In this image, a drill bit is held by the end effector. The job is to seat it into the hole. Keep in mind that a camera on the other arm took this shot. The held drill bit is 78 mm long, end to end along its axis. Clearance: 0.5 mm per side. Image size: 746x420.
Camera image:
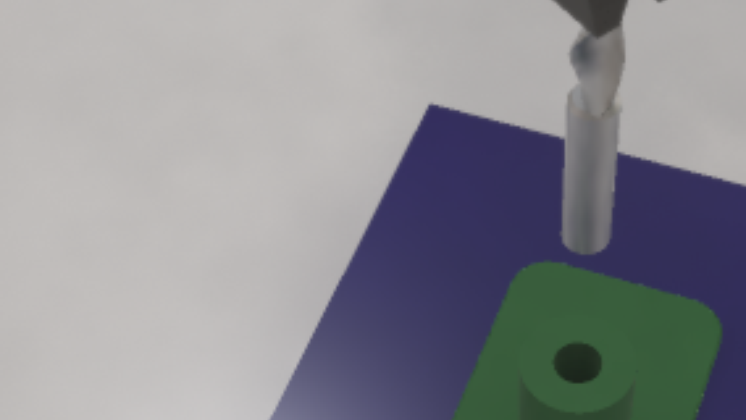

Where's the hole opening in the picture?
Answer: [577, 362]
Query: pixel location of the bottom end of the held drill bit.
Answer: [585, 238]
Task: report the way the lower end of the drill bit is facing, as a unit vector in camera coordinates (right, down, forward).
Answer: [0.00, 0.55, 0.84]
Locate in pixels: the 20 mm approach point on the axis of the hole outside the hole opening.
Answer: [581, 302]
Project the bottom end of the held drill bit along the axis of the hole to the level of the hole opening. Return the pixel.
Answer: [577, 362]
